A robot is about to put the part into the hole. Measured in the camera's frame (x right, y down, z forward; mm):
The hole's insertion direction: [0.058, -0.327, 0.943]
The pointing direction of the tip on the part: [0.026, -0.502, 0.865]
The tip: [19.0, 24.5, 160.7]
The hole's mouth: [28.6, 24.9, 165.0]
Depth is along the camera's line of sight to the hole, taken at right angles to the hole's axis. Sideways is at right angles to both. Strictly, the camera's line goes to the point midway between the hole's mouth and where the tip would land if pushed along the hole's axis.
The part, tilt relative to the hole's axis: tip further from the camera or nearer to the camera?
Nearer
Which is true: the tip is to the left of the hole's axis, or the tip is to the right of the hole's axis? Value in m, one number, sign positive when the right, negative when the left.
-0.0088
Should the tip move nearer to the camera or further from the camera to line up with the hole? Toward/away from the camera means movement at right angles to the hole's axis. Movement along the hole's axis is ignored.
Further
